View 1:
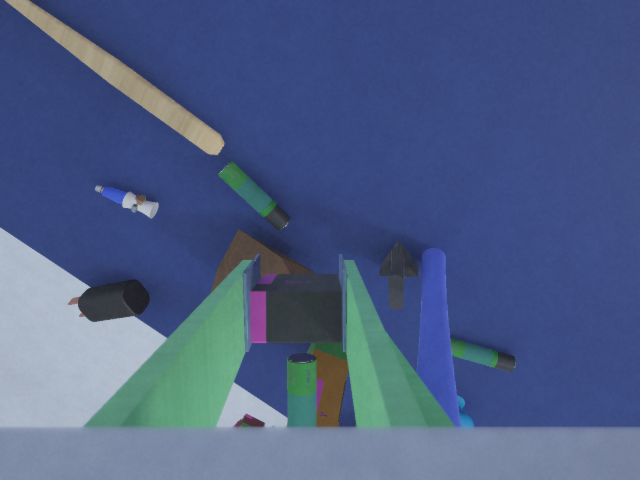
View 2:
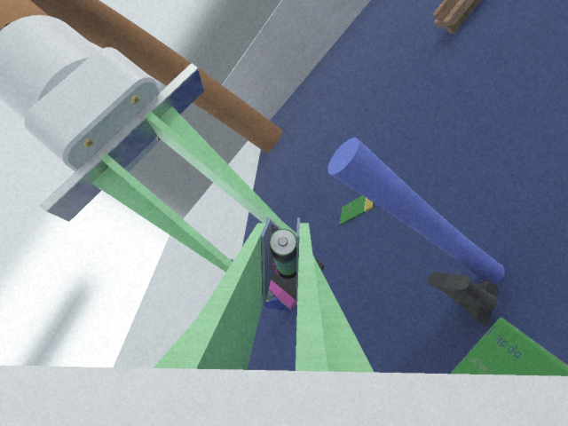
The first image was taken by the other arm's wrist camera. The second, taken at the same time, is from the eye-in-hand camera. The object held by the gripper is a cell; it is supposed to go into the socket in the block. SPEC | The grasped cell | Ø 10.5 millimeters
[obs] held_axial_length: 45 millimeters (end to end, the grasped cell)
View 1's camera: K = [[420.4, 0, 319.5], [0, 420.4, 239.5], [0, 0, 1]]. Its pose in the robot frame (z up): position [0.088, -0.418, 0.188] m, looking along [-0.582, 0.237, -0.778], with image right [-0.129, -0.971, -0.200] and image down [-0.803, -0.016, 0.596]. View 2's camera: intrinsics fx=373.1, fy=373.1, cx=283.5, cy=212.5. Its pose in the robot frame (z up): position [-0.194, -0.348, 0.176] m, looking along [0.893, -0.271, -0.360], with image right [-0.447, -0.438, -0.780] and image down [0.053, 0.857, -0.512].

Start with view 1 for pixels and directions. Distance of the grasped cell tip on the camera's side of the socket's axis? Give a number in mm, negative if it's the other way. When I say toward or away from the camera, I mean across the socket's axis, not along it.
-0.3
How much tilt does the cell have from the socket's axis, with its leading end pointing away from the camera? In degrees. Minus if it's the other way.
-0.2
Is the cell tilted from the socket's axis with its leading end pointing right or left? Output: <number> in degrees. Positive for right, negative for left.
0.1
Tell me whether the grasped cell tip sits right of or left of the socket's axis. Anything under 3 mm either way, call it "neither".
neither
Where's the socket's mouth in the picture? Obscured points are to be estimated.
[302, 324]
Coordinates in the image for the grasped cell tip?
[301, 357]
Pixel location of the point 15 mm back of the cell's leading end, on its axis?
[301, 398]
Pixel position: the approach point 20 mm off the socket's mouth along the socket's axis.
[302, 379]
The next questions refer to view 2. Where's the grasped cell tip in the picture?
[287, 264]
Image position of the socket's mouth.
[288, 268]
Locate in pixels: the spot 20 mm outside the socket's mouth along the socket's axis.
[286, 260]
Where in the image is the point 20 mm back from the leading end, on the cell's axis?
[285, 255]
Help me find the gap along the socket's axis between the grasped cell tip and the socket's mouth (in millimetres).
12.1 mm
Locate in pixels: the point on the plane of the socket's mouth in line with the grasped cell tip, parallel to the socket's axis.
[288, 268]
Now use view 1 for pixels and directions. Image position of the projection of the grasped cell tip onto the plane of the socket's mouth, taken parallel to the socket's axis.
[301, 324]
